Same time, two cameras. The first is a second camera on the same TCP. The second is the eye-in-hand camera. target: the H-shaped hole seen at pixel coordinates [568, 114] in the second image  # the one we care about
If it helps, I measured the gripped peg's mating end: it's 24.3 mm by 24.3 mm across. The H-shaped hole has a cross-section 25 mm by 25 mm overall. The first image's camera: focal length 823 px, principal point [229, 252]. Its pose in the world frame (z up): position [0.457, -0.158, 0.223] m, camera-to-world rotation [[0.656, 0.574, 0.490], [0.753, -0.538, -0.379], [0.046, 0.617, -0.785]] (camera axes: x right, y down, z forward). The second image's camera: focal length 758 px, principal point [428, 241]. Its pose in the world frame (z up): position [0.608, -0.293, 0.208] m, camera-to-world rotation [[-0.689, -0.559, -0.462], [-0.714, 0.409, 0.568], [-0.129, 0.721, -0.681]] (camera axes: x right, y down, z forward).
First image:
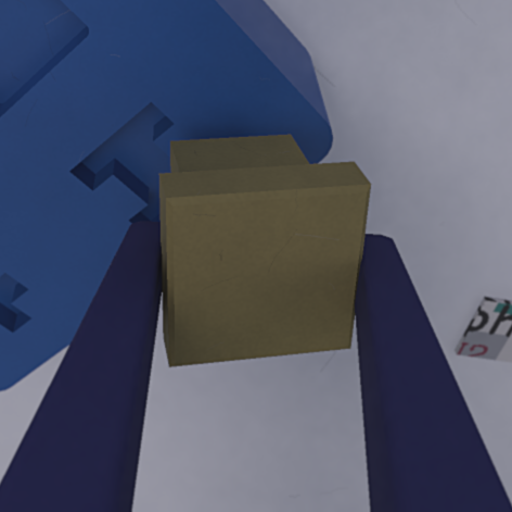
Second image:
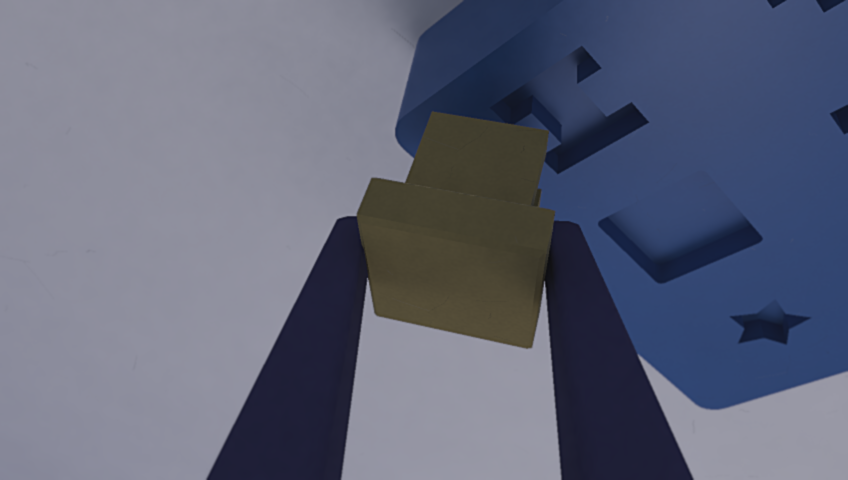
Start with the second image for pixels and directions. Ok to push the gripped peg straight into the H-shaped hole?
No. Swing the gripped peg's rear end 8.2° right and 6.7° closer to the camera, pivoting on its leading end. Turn it 43.2° counterclockwise, as seen from its rear end. Move the gripped peg 16.9 mm right and 3.5 mm closer to the camera. Then push it straight in.
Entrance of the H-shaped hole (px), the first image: [150, 174]
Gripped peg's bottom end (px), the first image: [229, 192]
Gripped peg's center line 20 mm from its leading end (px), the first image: [250, 241]
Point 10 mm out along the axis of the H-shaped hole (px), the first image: [149, 199]
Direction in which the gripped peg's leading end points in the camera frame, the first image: [-0.19, -0.51, 0.84]
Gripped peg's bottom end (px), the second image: [488, 161]
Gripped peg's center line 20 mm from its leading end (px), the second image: [466, 233]
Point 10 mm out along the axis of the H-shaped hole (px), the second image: [568, 143]
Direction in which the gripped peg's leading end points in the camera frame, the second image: [0.26, -0.78, 0.57]
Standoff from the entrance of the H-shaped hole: 13.1 mm
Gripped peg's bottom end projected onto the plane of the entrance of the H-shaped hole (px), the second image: [492, 124]
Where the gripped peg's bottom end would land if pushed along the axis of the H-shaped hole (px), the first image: [227, 158]
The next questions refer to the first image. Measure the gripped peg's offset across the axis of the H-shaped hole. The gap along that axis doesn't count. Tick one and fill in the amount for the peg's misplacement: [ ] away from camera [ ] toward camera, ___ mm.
Toward camera, 3.8 mm
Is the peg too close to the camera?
Yes.
